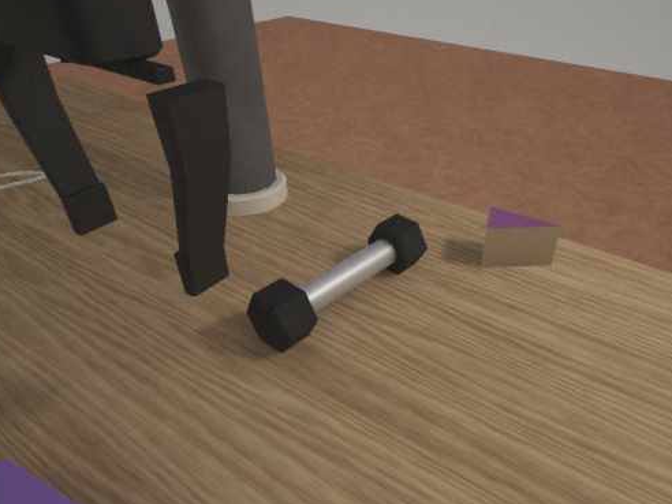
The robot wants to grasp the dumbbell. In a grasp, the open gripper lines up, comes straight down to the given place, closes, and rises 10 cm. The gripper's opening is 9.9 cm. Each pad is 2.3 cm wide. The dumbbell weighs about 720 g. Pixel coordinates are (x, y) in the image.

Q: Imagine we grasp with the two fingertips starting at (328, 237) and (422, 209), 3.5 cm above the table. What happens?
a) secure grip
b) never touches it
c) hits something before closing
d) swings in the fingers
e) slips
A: e
